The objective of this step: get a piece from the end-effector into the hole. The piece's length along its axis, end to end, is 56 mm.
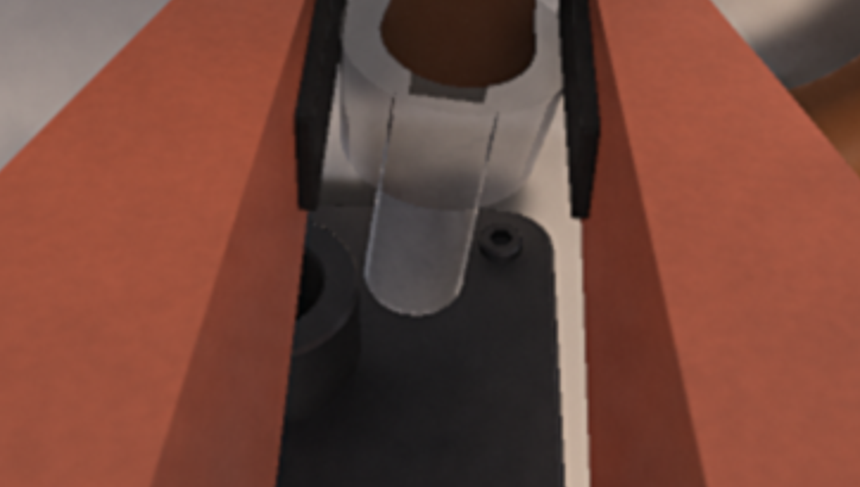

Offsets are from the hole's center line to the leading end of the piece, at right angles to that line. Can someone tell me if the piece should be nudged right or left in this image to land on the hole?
It should be nudged left.
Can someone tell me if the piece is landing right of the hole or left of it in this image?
It's landing right of it.
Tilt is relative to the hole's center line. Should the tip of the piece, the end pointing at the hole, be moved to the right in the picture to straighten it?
Yes
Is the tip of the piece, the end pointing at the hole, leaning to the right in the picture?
No
